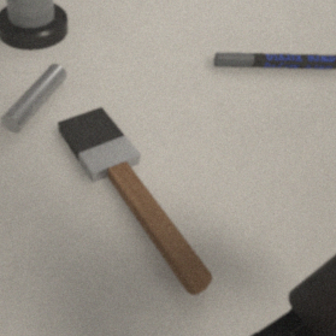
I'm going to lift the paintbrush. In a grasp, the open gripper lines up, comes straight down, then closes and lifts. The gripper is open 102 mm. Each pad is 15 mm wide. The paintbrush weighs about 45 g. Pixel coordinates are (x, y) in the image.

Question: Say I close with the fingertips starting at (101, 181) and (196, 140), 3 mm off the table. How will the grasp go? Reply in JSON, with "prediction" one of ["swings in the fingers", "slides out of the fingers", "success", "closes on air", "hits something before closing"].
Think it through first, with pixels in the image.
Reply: Way in: a finger hits the paintbrush at (94, 169).
Answer: {"prediction": "hits something before closing"}
